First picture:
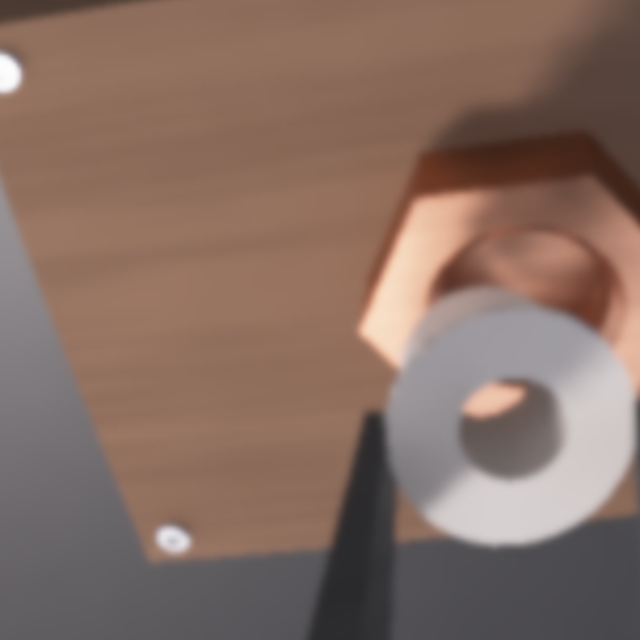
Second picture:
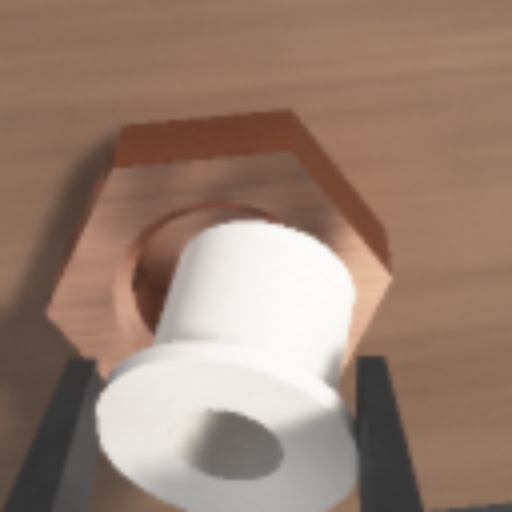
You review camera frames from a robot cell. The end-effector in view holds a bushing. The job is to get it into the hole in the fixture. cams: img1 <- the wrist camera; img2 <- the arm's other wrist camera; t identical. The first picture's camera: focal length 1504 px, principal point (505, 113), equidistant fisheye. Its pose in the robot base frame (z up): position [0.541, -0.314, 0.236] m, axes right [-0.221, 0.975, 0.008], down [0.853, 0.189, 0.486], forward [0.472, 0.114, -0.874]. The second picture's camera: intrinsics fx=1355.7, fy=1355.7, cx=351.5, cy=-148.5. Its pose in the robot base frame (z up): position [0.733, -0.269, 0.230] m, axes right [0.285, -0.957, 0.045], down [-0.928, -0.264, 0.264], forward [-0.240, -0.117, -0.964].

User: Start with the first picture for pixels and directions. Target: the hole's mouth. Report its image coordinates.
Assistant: (526, 311)
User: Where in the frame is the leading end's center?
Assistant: (483, 367)
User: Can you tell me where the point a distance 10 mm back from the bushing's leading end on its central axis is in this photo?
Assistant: (497, 397)
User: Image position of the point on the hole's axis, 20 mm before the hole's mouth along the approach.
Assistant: (530, 421)
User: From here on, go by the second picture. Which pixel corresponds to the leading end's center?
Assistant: (265, 283)
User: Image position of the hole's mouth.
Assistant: (219, 295)
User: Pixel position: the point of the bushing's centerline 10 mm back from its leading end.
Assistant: (246, 360)
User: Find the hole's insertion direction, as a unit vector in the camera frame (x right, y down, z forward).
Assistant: [-0.05, -0.26, 0.96]
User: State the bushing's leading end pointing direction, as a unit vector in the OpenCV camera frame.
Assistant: [0.15, -0.55, 0.83]
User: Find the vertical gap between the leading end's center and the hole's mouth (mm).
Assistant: 4.7
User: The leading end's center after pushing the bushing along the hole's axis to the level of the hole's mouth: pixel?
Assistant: (266, 260)
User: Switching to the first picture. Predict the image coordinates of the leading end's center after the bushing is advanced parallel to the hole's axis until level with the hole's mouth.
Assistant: (483, 343)
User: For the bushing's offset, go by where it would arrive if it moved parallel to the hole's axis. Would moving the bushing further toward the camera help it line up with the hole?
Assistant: Yes
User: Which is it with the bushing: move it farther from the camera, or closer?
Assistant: Move it closer to the camera, 4.8 mm.
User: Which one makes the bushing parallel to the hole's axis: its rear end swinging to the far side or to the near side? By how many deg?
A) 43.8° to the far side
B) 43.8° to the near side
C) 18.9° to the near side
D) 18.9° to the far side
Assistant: D
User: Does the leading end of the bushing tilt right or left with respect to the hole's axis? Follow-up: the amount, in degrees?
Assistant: 9.9° left
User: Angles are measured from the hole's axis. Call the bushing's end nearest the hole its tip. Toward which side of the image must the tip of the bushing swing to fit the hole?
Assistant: Right
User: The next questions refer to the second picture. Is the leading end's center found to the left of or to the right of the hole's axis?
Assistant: Right
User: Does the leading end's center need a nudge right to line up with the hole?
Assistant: No
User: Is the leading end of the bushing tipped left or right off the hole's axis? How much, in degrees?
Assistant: 9.6° right
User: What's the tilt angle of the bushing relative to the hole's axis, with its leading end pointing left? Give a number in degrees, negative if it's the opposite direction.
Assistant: -9.6
